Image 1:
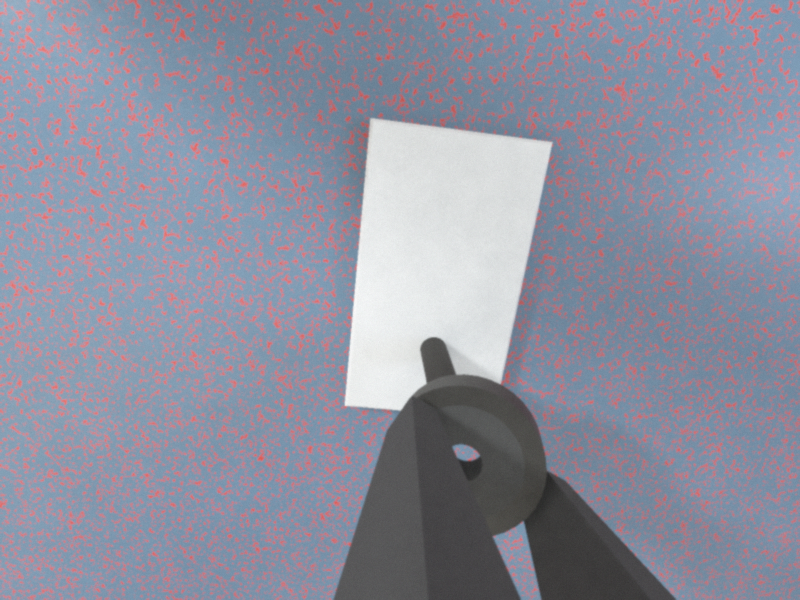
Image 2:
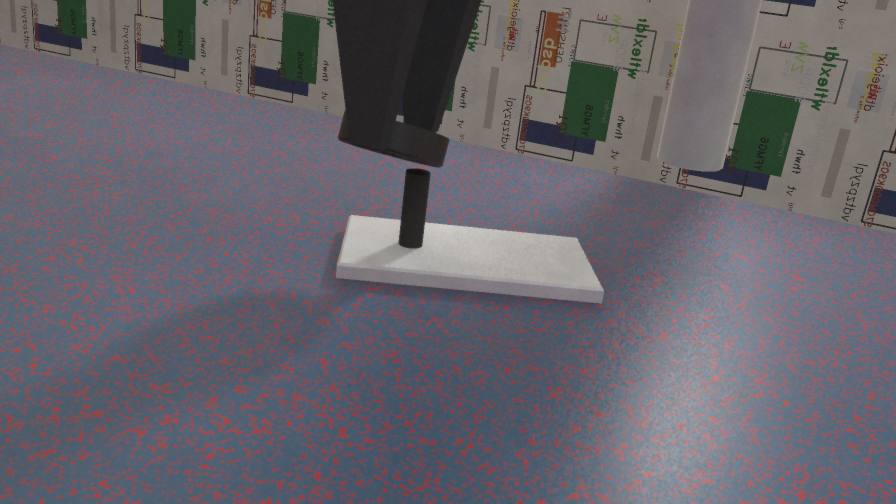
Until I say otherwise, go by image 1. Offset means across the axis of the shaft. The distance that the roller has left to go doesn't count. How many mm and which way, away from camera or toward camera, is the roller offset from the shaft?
13 mm away from the camera.
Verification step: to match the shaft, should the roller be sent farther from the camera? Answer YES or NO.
NO
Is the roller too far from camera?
Yes
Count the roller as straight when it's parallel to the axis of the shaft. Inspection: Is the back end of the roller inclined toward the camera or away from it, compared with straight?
The back end is inclined 15° toward the camera.
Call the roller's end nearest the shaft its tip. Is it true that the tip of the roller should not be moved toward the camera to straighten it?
No
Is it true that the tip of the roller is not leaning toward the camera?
Yes
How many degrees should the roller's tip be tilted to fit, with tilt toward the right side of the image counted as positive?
-12°
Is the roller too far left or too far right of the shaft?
right
